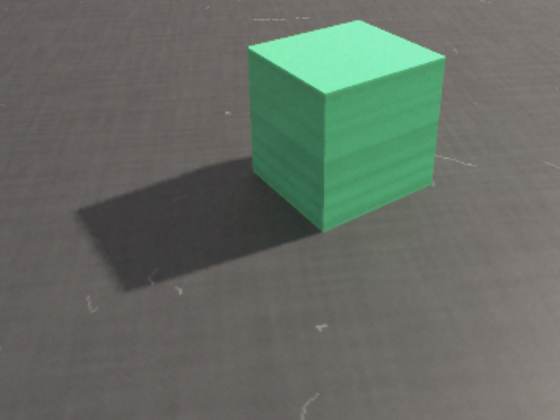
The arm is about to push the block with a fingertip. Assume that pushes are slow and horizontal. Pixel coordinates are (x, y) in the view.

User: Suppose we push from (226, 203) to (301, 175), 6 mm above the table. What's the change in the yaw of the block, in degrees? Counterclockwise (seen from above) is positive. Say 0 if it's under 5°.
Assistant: 0

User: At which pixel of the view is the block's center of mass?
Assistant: (342, 117)
